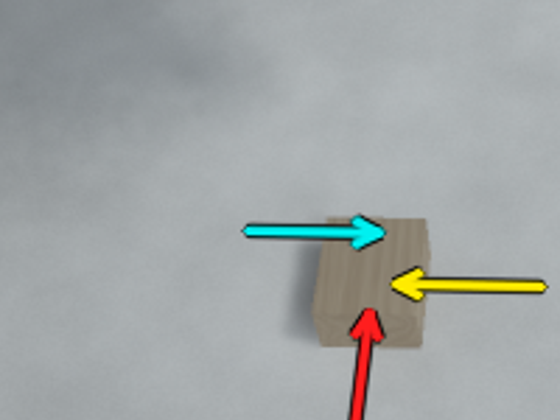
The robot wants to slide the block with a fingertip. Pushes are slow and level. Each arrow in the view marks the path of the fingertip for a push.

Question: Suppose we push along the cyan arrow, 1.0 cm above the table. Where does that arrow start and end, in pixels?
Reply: From (248, 230) to (378, 233)

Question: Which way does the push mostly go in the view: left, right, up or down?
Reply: right

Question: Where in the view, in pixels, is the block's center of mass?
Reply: (373, 282)

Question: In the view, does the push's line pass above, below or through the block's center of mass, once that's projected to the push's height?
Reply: Above it

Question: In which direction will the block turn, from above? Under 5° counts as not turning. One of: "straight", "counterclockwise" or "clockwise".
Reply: clockwise
